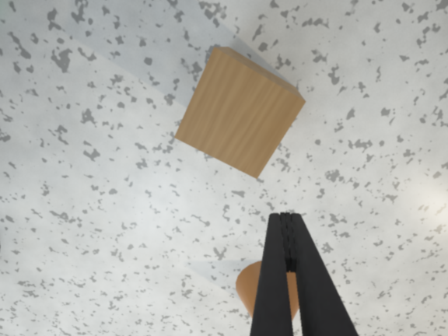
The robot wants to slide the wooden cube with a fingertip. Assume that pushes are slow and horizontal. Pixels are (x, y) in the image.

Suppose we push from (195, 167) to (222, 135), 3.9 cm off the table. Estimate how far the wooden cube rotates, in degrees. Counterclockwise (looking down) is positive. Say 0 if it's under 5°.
0
